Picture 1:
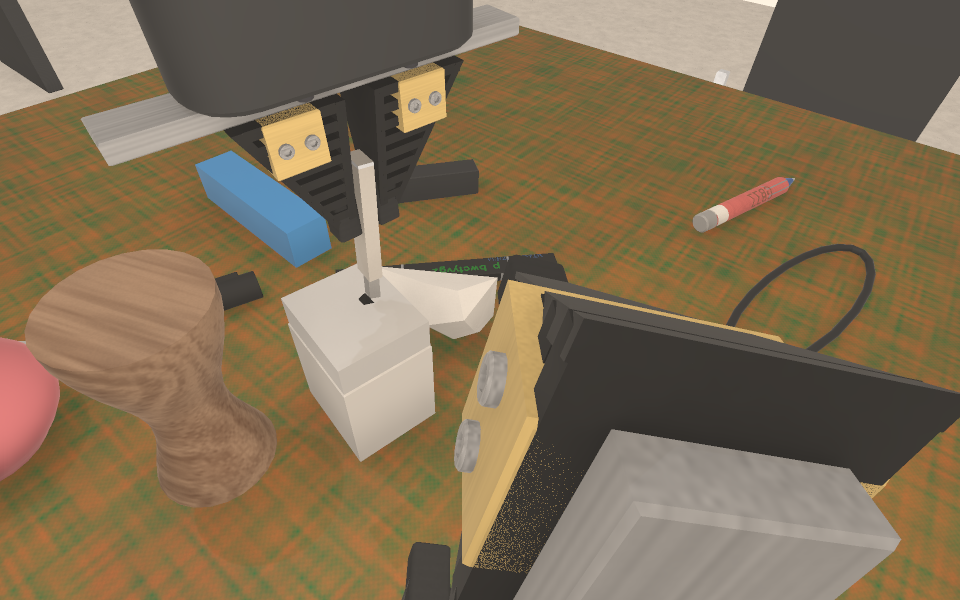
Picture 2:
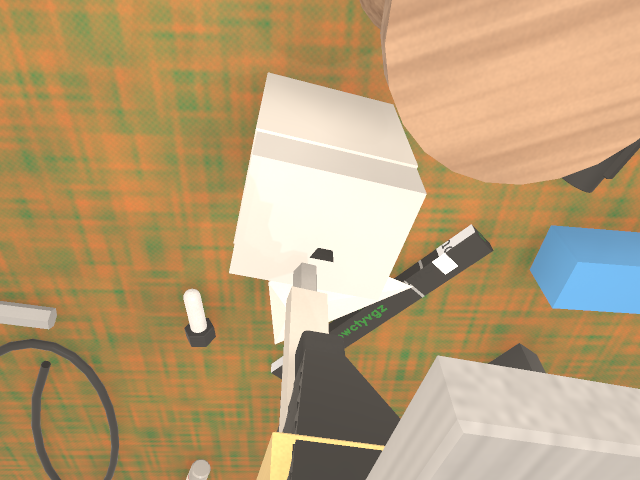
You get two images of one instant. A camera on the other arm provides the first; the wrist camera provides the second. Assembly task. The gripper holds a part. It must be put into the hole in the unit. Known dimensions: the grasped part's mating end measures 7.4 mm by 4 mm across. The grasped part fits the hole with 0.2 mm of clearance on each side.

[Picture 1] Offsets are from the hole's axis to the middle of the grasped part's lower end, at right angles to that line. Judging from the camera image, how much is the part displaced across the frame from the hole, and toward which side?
3.2 mm toward the right
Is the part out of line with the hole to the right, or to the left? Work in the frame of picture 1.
right
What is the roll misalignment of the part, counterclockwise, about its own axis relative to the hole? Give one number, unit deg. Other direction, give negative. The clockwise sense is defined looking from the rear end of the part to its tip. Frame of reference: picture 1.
-2.7
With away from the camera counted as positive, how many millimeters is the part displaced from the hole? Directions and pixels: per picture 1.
-3.9 mm
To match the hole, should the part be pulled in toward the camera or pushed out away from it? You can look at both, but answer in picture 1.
Pushed out
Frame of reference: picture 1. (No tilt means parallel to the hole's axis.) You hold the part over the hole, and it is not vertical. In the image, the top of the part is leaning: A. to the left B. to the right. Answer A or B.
B
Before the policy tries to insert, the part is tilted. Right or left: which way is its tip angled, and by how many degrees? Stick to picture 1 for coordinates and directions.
Left, 2.4 degrees
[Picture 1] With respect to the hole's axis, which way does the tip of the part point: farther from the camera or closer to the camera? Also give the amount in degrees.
closer, 1.3 degrees
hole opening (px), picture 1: (365, 299)
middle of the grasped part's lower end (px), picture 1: (372, 293)
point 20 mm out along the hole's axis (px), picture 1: (359, 265)
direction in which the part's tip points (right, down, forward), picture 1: [-0.07, 0.73, 0.68]
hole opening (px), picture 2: (323, 254)
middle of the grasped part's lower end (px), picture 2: (307, 268)
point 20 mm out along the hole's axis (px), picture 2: (325, 299)
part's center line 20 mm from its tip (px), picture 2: (306, 319)
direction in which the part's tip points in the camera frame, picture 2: [-0.01, -0.63, 0.78]
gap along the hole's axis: 6.6 mm
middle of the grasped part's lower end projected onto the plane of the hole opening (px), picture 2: (307, 254)
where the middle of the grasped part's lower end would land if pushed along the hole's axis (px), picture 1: (373, 304)
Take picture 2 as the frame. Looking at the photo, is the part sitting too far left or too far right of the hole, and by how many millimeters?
Too far left, 5.1 mm
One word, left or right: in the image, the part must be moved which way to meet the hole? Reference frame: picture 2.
right
